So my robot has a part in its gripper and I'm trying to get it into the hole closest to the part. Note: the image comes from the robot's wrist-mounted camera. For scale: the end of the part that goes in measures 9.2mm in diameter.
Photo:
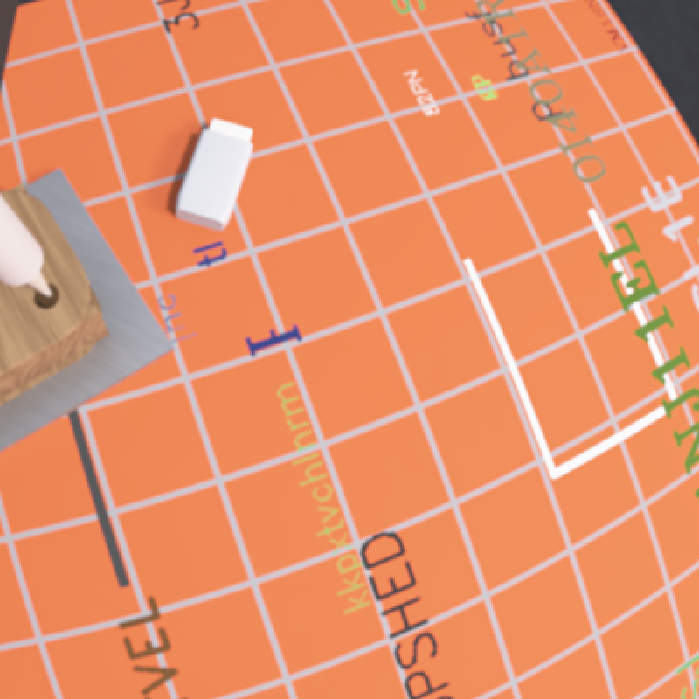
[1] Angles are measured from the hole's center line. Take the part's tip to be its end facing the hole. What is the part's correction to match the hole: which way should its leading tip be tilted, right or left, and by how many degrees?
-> Left, 4 degrees
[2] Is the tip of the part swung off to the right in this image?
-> Yes.
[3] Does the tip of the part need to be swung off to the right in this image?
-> No.
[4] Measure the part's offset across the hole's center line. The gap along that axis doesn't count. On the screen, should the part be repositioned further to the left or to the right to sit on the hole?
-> It should be repositioned further to the left.
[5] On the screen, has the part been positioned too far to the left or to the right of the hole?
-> It has been positioned too far to the right.
